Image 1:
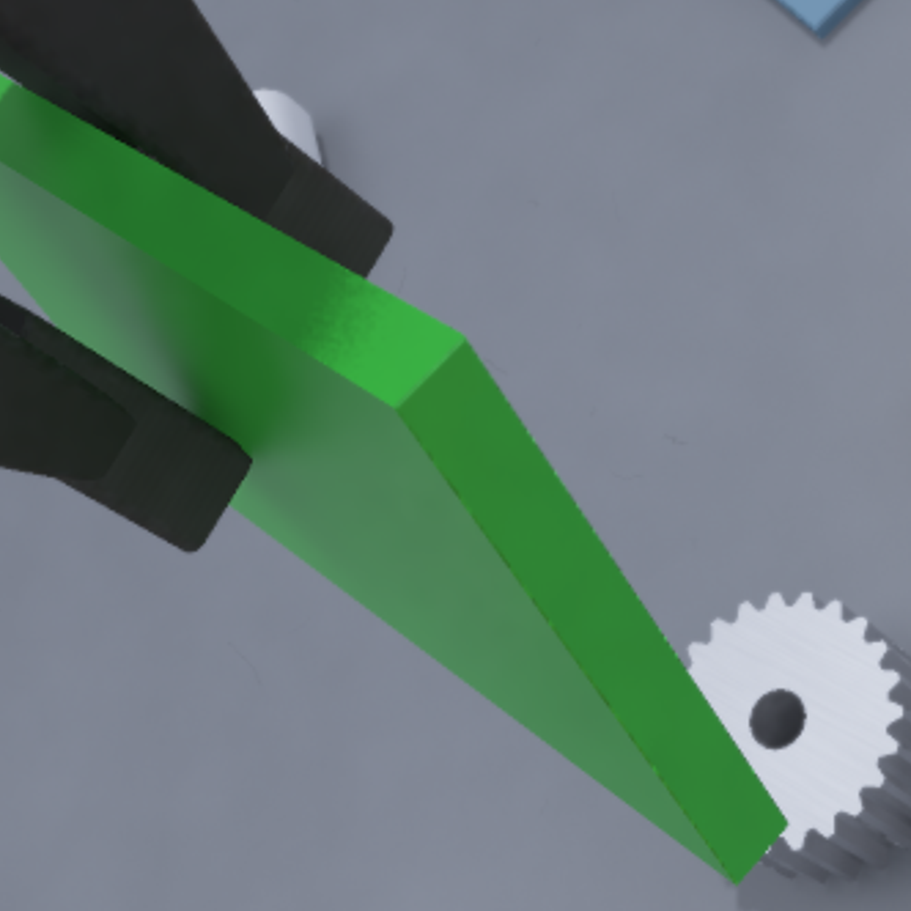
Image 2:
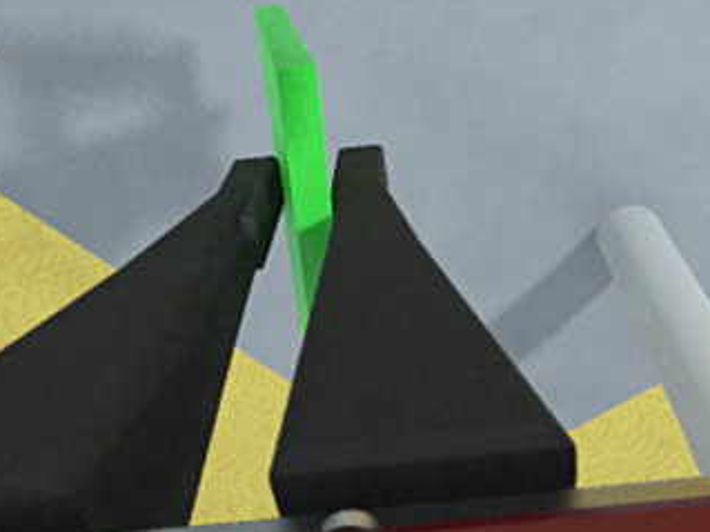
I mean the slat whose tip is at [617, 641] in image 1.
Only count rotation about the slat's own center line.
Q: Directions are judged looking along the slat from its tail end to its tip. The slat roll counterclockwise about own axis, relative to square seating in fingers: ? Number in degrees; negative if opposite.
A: 15
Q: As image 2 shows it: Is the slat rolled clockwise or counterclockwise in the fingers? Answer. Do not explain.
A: counterclockwise
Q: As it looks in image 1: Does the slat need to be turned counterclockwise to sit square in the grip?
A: yes
